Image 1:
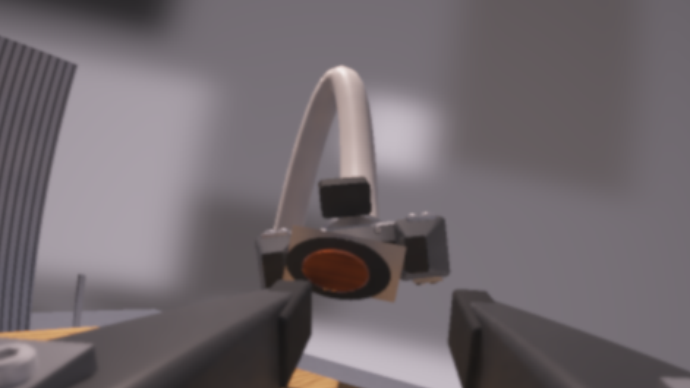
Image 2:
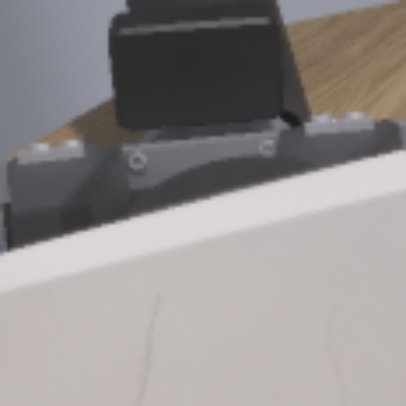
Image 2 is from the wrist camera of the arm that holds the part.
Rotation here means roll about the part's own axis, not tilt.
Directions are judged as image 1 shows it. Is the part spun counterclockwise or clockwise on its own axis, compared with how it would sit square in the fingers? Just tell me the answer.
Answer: Clockwise
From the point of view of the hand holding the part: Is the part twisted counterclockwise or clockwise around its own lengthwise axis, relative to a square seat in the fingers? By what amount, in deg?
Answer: Counterclockwise, 17.6°
